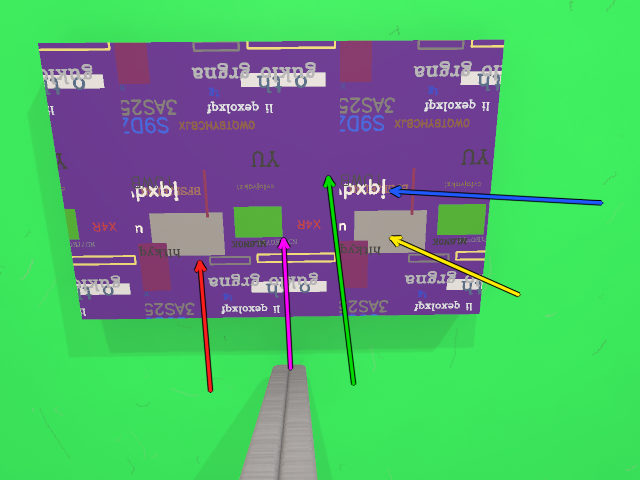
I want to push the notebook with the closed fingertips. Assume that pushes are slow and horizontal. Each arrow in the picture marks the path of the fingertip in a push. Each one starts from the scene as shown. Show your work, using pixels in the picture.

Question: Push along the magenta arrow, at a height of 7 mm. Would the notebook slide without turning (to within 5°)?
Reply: Center of mass: (278, 187)
Path: (290, 368) to (283, 239)
Looking along the push, its line passes 1 mm right of the center of mass.
That leaves almost no lever to turn it.
Answer: Yes.

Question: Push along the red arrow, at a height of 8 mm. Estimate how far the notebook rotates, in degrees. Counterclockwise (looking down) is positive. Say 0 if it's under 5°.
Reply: Center of mass: (278, 187)
Path: (210, 390) to (199, 262)
Looking along the push, its line passes 27 mm left of the center of mass.
Pushing on the left turns it clockwise.
Answer: -9
